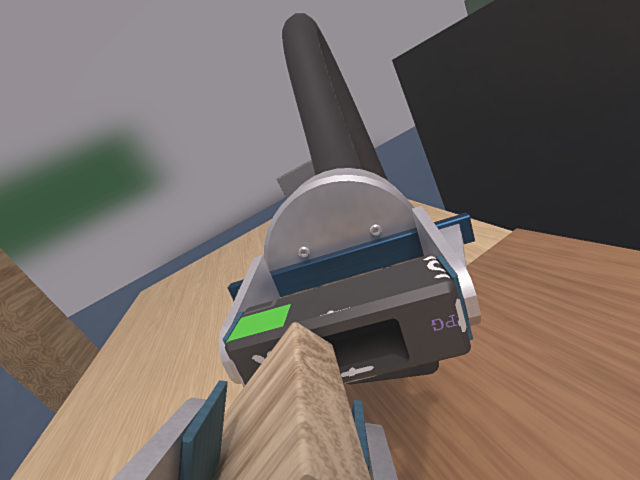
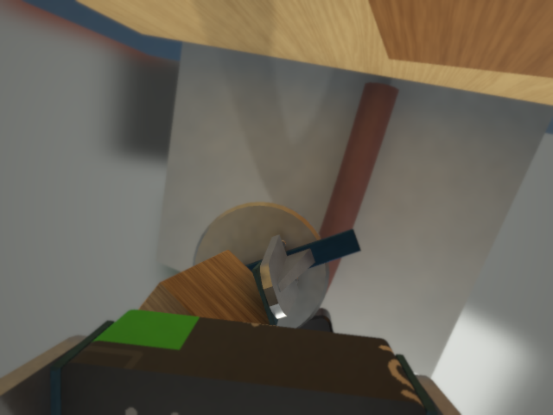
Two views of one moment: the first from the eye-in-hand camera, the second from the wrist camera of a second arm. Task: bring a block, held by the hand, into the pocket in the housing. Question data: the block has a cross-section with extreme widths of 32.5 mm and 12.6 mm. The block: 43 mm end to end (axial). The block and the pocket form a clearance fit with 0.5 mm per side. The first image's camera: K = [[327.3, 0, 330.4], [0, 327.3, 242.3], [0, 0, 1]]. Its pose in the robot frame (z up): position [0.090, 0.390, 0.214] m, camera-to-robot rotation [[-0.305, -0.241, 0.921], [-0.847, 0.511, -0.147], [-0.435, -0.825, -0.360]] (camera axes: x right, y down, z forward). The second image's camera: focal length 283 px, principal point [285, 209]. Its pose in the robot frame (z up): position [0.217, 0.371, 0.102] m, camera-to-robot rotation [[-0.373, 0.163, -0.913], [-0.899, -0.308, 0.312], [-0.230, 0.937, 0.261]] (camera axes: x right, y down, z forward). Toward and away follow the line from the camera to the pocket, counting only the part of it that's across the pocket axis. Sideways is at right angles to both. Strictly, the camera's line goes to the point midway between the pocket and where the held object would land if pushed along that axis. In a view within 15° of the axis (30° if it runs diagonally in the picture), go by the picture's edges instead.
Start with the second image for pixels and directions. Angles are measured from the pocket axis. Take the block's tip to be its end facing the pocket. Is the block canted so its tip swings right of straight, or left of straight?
Left
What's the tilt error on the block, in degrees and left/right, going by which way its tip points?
13° left
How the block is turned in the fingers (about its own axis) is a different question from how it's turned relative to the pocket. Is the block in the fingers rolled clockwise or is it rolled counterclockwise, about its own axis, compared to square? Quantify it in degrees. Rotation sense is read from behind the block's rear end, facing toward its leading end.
Clockwise, 29°
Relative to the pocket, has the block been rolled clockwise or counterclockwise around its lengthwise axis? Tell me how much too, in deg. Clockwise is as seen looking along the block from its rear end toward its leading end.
Counterclockwise, 34°
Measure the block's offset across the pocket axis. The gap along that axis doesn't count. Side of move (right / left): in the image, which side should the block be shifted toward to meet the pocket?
Right
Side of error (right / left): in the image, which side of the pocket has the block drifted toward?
Left
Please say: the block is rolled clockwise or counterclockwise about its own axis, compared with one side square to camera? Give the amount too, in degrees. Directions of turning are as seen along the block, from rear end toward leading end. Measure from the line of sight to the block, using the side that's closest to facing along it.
Clockwise, 5°
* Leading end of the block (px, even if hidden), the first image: [276, 382]
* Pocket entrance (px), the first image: [342, 355]
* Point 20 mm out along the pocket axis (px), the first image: [340, 416]
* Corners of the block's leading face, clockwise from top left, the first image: [294, 322], [331, 345], [260, 439], [221, 418]
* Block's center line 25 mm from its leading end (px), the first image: [273, 464]
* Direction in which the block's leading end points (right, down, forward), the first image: [-0.14, -0.18, 0.97]
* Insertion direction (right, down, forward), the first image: [0.05, -0.30, 0.95]
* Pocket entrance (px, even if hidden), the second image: [250, 357]
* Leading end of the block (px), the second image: [188, 339]
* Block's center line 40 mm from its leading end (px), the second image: [243, 288]
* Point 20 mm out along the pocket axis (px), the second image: [259, 315]
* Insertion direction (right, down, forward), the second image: [-0.02, 0.15, -0.99]
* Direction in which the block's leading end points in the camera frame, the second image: [-0.23, 0.07, -0.97]
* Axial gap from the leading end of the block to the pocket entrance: 0.0051 m
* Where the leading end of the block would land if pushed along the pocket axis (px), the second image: [181, 351]
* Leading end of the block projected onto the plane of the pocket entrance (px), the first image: [280, 369]
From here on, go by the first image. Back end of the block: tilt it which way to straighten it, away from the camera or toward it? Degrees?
Away from the camera, 8°
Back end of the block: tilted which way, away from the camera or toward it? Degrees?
Toward the camera, 8°
